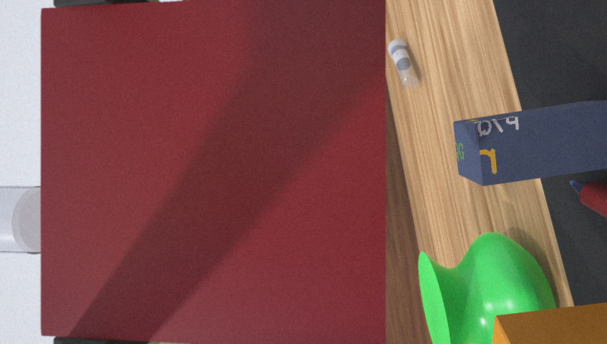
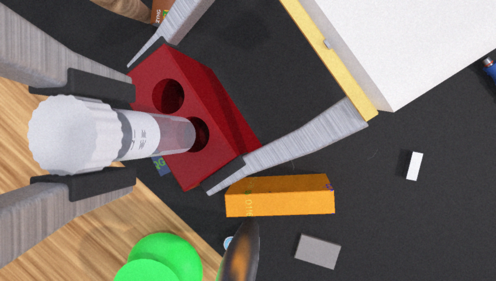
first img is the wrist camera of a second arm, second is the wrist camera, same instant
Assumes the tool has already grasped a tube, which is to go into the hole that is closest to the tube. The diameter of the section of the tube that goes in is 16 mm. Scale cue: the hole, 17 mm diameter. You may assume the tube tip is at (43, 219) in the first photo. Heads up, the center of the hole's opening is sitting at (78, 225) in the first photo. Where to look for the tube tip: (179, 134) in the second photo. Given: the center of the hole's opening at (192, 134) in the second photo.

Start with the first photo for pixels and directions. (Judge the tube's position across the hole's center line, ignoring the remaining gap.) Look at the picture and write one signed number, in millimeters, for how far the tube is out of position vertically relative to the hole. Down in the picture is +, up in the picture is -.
-1.2 mm
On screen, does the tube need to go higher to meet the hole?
No
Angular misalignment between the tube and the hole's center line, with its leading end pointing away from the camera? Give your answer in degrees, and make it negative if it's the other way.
+1
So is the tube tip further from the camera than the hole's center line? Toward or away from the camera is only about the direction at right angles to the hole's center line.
yes
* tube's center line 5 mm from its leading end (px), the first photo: (23, 219)
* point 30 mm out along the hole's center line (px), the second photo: (161, 135)
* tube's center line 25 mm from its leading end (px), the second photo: (151, 135)
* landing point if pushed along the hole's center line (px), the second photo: (188, 134)
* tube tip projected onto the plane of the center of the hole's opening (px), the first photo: (82, 220)
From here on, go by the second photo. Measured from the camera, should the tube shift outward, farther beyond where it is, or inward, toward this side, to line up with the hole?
Inward
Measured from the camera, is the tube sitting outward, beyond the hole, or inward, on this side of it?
Outward
